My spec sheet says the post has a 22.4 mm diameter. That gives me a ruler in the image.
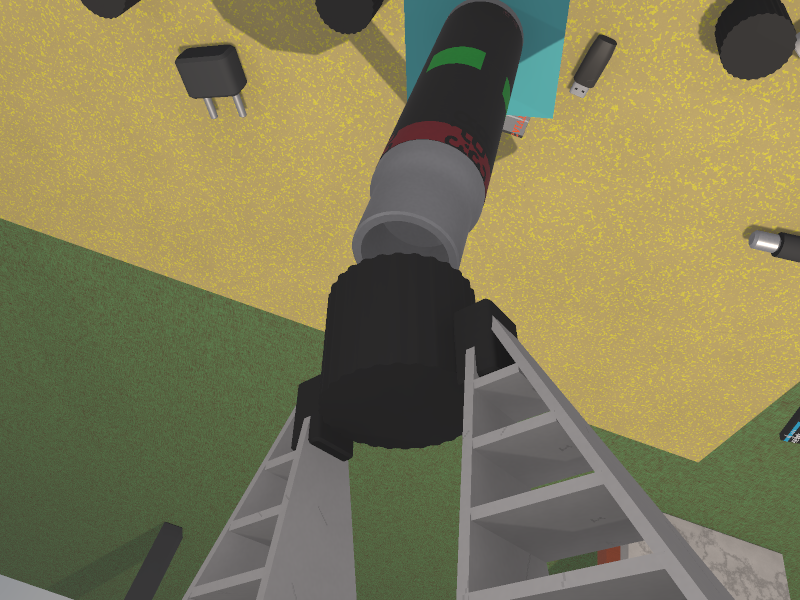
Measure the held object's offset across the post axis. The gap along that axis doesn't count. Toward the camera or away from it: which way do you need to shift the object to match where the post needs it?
Toward
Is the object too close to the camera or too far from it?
Too far
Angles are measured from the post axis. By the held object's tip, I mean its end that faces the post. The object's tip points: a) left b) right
a
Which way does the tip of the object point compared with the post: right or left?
Left
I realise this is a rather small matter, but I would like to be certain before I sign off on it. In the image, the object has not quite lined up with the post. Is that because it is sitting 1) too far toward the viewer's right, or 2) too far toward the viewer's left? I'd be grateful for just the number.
1
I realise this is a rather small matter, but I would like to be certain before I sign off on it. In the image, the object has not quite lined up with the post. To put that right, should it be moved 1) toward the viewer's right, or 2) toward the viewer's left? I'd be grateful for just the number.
2
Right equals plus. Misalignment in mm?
2.5 mm
